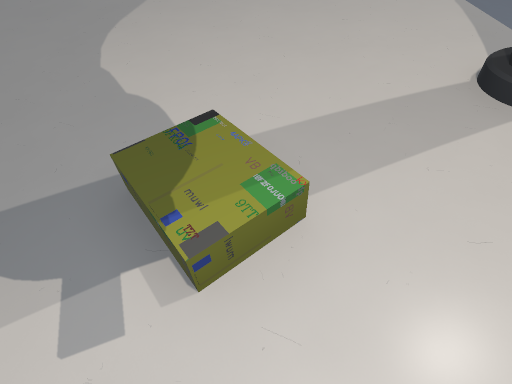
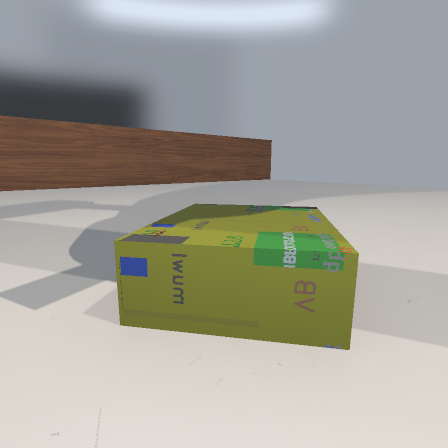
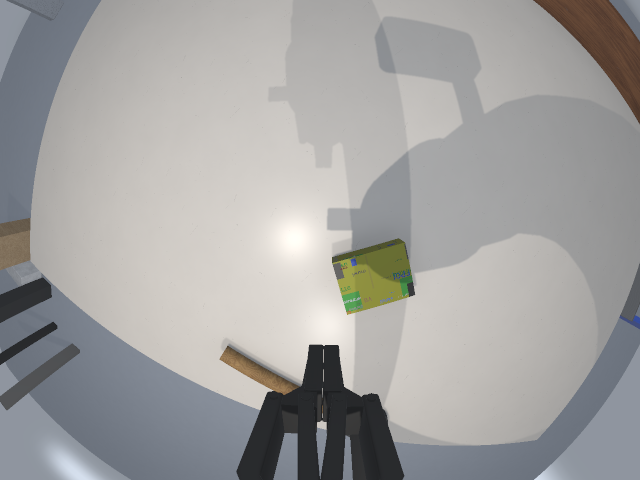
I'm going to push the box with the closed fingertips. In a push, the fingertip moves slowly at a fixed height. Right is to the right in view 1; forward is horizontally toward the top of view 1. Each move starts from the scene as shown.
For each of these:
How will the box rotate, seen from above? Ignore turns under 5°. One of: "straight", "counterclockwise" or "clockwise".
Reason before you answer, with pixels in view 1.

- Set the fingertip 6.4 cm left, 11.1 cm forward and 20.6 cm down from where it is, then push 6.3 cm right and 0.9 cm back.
Center of mass: (207, 185)
Path: (153, 152) to (236, 156)
Looking along the push, its line passes 4.0 cm left of the center of mass.
Pushing on the left turns it clockwise.
Answer: clockwise

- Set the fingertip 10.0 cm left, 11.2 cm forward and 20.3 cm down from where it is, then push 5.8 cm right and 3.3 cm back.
Center of mass: (207, 185)
Path: (105, 150) to (173, 178)
Looking along the push, its line passes 0.1 cm left of the center of mass.
That leaves almost no lever to turn it.
Answer: straight
